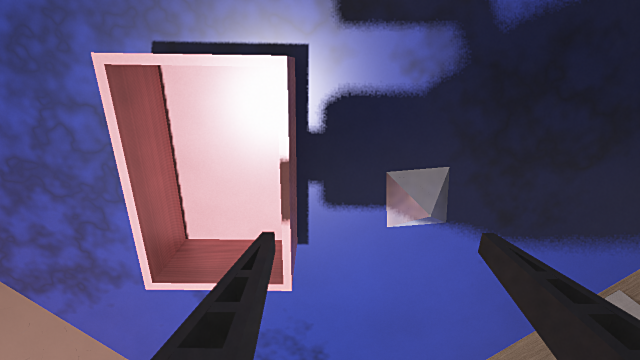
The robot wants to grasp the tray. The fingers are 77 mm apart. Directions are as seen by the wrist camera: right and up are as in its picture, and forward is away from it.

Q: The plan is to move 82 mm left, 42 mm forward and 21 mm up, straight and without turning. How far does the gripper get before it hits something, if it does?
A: About 72 mm
